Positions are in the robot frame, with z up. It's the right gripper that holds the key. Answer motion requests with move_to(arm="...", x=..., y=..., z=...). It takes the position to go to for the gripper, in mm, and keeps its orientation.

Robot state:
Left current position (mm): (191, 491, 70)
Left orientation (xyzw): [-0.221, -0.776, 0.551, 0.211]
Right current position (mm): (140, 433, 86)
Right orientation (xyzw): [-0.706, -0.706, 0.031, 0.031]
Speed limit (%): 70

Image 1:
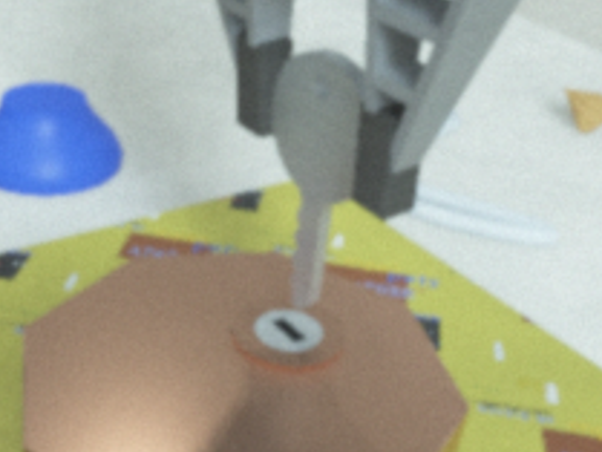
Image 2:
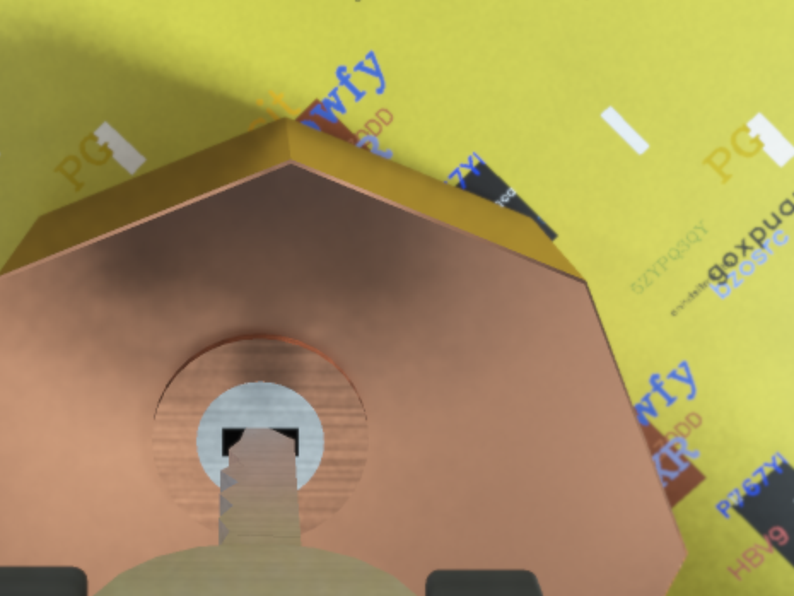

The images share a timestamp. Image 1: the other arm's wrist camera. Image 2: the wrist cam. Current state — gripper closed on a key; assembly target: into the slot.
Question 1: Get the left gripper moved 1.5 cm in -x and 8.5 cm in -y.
move_to(arm="left", x=176, y=406, z=70)
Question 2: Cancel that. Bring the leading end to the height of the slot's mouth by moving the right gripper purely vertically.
move_to(arm="right", x=140, y=433, z=81)
